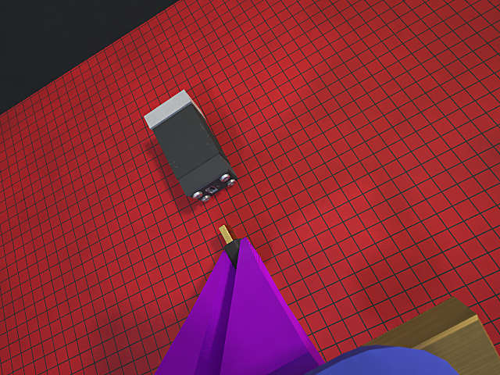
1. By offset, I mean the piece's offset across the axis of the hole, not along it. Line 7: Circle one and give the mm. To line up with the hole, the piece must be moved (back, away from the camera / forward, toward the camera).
Back, away from the camera, 3 mm
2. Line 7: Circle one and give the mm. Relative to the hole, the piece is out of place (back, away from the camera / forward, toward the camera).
Forward, toward the camera, 3 mm
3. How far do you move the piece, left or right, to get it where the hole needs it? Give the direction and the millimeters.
4 mm right
